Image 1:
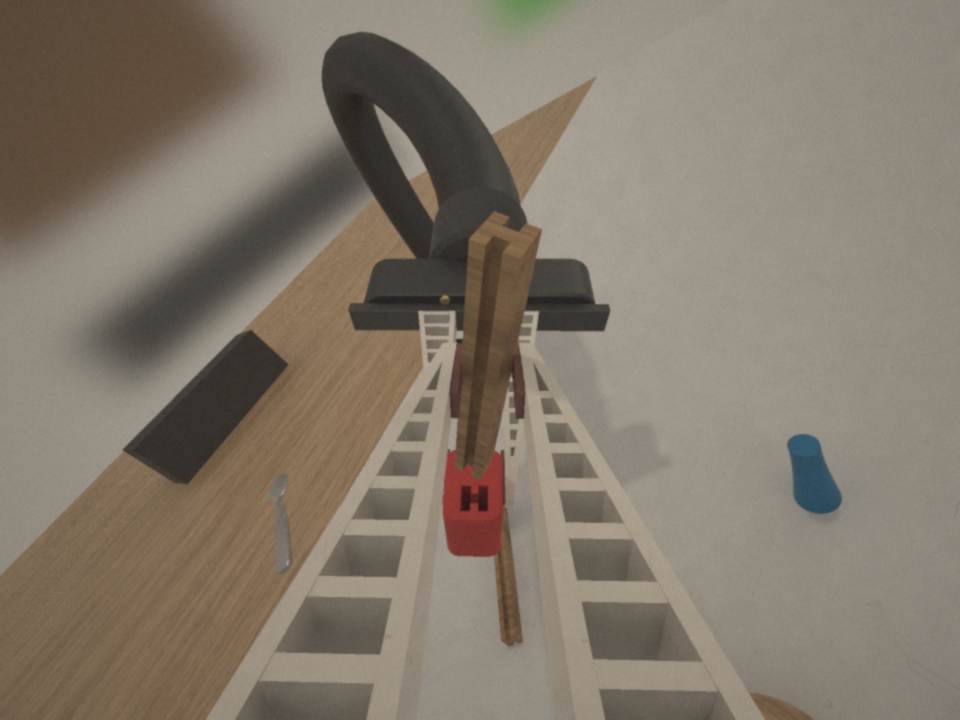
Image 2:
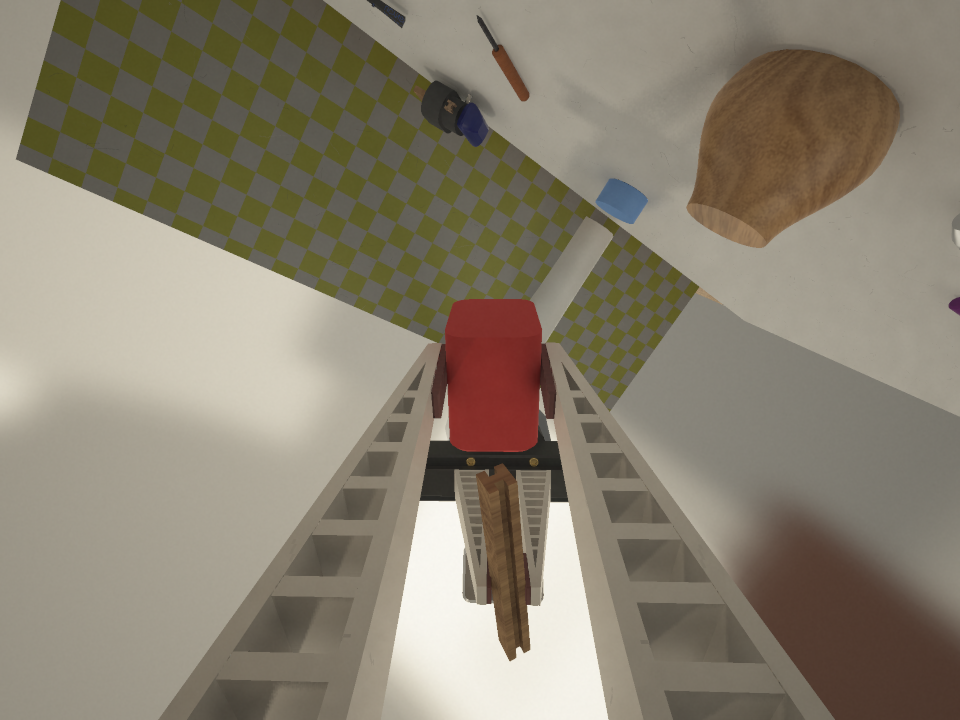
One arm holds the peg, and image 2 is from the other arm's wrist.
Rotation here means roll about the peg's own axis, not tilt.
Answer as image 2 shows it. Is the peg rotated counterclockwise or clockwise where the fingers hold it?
Counterclockwise
